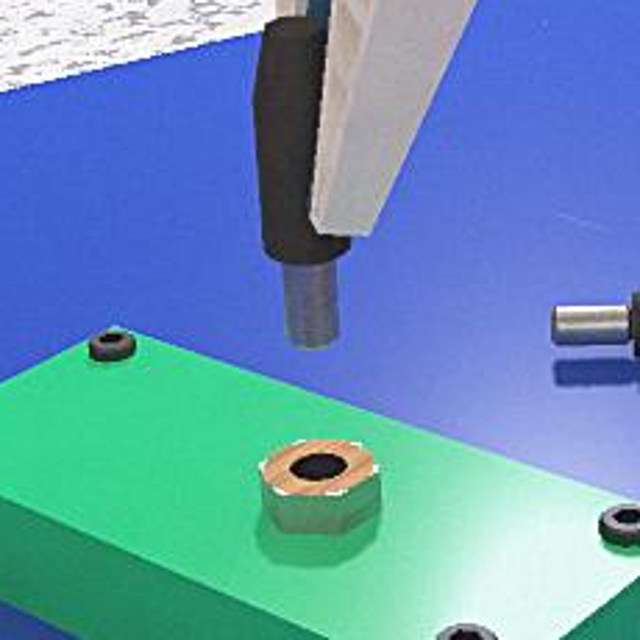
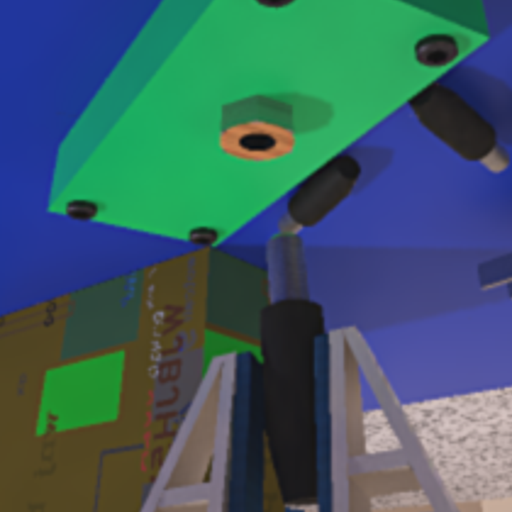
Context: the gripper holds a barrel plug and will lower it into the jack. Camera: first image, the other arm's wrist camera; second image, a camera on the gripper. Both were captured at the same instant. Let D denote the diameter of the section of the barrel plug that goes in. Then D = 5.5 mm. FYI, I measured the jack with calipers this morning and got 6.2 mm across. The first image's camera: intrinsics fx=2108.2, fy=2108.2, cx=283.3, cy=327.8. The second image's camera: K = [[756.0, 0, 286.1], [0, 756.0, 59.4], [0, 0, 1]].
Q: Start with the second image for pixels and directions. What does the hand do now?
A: Tilt the barrel plug's back end 4 degrees to the left and 2 degrees away from the viewer, pivoting on its tip. Move the barrel plug 4.2 mm to the left and 1.7 mm away from the viewer. Then slide it straight in.

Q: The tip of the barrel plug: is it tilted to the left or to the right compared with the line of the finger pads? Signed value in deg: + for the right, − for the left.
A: 0
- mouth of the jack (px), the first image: (318,467)
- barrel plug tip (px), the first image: (313,340)
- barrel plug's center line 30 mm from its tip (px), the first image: (296,66)
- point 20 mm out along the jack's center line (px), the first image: (303,297)
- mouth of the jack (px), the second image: (257,142)
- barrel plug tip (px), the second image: (284,238)
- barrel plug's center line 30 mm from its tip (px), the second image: (304,464)
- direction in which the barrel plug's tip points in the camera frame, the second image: [-0.08, -0.78, 0.62]
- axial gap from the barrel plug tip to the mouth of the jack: 17.2 mm
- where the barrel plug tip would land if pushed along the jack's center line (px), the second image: (283,136)
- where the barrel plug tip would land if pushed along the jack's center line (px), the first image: (326,487)
